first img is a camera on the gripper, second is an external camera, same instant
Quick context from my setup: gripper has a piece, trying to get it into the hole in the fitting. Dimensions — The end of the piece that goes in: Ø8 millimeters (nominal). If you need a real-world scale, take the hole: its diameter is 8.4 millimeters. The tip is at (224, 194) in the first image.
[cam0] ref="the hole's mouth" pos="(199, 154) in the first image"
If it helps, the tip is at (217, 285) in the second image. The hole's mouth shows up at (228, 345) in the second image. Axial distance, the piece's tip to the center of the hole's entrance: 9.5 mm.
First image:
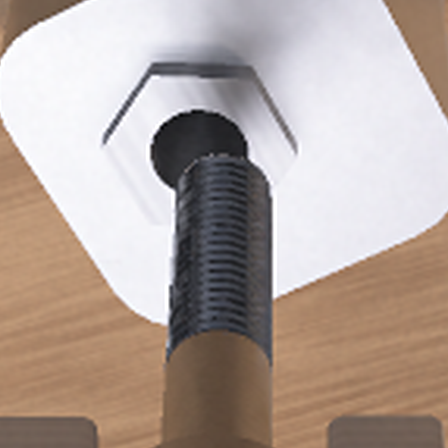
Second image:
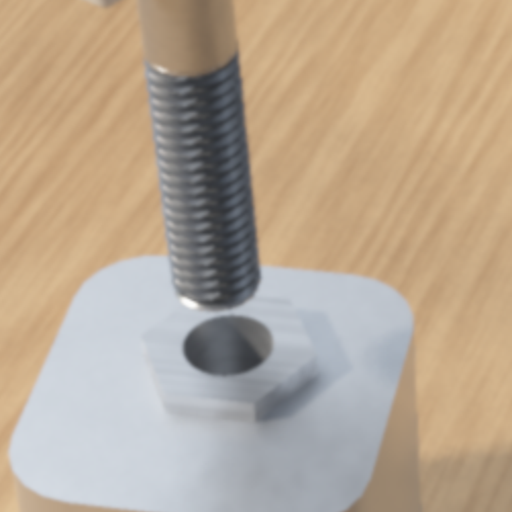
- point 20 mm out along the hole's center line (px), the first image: (193, 282)
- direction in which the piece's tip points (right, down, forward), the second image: [0.07, 0.79, 0.61]
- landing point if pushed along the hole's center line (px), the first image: (225, 136)
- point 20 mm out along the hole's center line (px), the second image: (209, 170)
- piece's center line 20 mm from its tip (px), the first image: (219, 334)
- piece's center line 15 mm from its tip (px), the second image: (201, 147)
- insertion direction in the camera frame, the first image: [-0.01, -0.62, 0.79]
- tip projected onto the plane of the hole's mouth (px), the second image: (225, 366)

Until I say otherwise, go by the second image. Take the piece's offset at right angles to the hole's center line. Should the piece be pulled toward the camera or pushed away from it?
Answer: pushed

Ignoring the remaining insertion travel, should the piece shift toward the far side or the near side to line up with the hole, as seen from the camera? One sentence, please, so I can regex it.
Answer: It should shift toward the far side.
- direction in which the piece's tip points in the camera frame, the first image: [0.00, -0.62, 0.78]

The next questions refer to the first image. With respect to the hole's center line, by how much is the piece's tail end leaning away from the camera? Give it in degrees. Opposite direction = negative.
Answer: 0.5
